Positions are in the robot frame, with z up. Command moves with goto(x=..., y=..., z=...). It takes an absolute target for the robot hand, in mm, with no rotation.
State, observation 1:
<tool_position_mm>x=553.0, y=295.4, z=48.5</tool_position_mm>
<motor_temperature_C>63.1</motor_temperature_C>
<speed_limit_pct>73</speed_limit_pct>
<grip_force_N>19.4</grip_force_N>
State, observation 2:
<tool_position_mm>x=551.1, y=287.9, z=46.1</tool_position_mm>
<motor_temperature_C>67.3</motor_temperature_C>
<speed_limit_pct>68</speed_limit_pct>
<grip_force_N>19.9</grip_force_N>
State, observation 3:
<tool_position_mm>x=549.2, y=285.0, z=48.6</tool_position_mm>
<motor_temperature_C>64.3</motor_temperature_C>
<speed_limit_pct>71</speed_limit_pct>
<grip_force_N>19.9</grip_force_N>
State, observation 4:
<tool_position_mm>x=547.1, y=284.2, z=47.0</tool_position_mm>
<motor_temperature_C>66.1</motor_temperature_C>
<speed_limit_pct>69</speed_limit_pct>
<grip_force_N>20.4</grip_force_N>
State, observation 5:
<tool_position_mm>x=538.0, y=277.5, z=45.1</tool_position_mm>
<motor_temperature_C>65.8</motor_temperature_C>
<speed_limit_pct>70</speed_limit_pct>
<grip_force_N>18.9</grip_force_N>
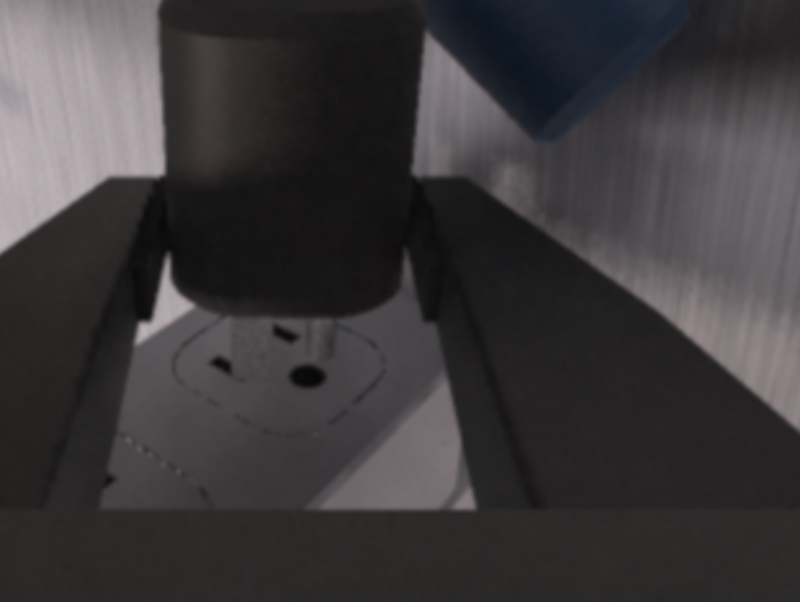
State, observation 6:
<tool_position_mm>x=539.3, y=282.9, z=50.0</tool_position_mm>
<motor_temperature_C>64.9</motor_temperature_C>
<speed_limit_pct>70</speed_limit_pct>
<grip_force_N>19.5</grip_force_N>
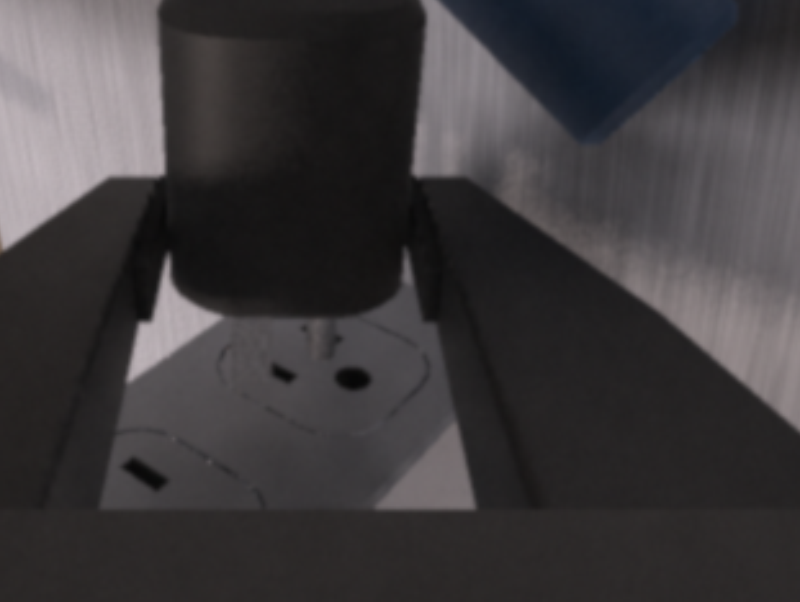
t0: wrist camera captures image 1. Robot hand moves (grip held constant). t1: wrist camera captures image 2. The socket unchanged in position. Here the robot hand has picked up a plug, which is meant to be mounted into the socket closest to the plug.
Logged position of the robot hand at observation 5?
x=538.0, y=277.5, z=45.1
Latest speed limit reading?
70%
